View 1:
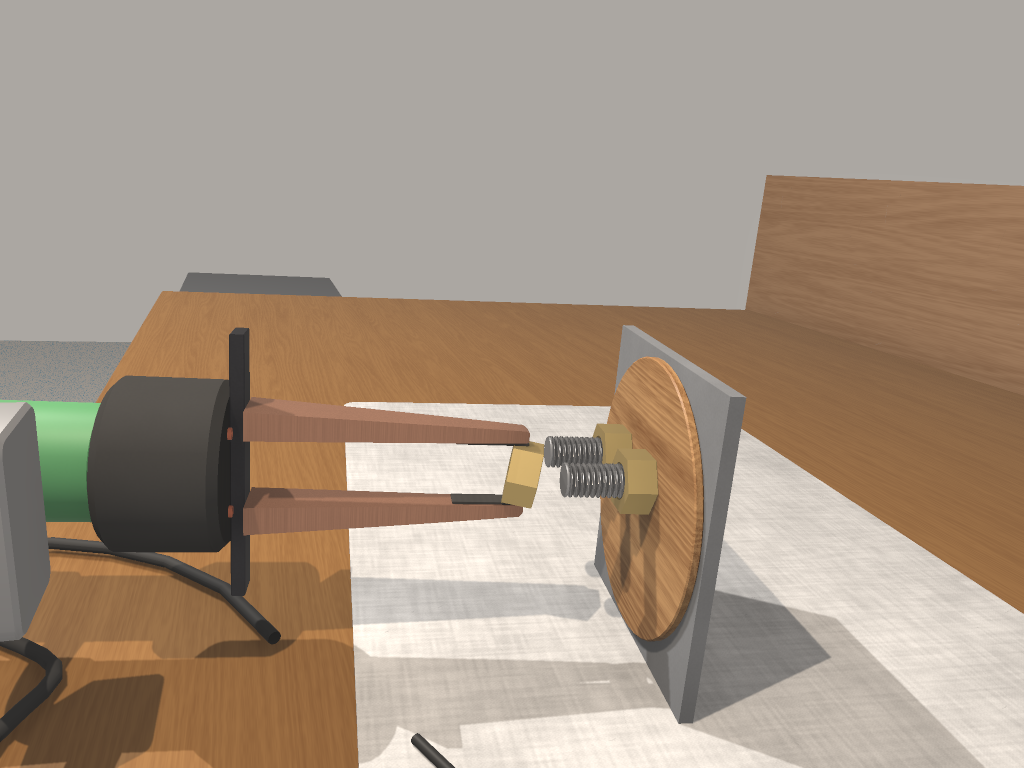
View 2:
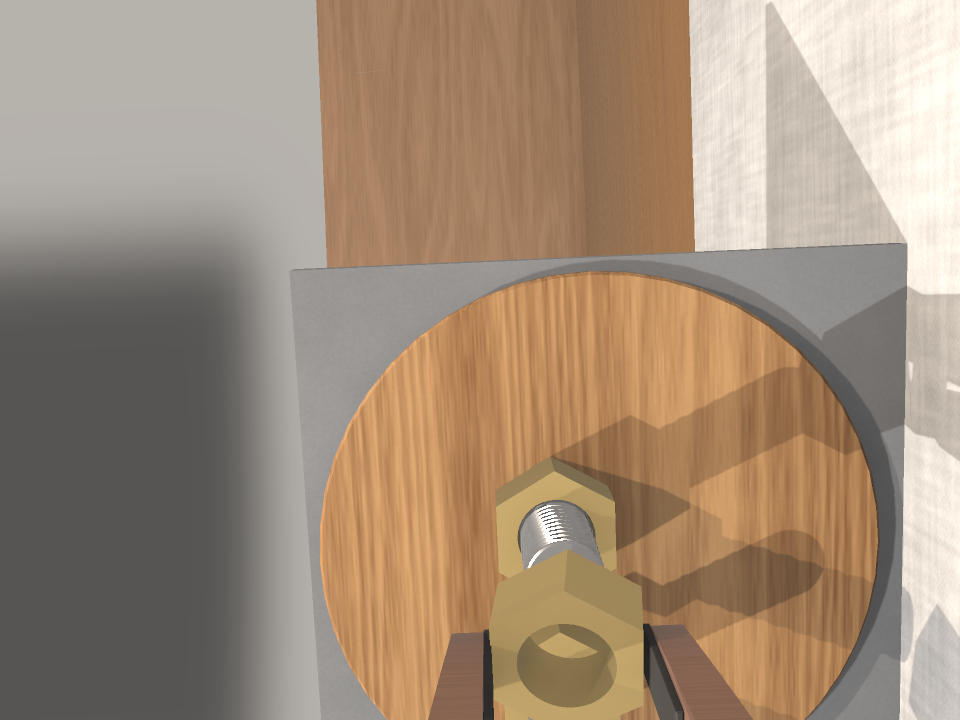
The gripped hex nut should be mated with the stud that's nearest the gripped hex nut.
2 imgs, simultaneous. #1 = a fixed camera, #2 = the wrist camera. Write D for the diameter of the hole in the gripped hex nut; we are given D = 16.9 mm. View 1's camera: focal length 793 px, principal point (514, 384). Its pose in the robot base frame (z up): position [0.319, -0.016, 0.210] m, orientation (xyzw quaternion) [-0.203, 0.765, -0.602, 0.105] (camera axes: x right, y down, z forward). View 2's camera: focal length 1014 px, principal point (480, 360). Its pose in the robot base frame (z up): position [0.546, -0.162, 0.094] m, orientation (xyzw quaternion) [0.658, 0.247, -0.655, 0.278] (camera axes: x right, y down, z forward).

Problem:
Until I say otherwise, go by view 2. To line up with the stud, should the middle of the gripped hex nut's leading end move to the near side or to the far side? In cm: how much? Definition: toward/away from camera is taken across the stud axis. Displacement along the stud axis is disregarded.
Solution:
Near side, 0.32 cm
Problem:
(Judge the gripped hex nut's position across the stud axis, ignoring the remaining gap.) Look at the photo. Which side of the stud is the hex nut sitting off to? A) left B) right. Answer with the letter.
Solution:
A
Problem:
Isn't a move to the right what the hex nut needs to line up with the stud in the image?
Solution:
Yes
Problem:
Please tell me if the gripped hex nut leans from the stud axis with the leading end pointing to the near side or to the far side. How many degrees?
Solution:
Near side, 10°
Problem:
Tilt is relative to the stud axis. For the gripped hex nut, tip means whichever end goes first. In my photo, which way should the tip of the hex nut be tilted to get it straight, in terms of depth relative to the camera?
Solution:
Away from the camera
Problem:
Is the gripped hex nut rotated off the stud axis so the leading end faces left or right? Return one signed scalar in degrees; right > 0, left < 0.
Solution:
+9
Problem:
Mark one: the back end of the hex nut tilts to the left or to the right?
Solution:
left
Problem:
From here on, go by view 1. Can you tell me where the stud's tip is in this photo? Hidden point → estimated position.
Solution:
(563, 479)
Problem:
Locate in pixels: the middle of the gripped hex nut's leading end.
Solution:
(537, 476)
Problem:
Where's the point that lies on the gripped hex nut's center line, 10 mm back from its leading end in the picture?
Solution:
(516, 471)
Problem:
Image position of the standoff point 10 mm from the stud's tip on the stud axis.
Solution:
(541, 479)
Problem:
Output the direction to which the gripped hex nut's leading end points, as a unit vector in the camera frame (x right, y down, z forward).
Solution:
[0.98, 0.22, 0.01]
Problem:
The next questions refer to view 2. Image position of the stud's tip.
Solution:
(565, 580)
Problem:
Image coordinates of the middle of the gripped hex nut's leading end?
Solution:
(570, 619)
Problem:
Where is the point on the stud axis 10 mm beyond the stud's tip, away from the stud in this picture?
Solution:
(570, 599)
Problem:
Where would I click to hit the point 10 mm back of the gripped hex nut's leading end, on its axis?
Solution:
(567, 653)
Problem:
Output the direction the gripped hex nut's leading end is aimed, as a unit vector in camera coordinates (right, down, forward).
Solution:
[0.13, -0.35, 0.93]
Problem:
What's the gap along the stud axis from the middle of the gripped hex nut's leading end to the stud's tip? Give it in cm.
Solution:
1.10 cm
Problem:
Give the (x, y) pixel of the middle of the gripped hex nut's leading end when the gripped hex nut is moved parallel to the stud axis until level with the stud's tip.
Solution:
(565, 596)
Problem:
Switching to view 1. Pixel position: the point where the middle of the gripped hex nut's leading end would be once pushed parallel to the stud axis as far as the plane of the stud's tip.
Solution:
(561, 476)
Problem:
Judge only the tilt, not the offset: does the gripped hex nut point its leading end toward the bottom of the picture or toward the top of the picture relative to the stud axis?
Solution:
Down
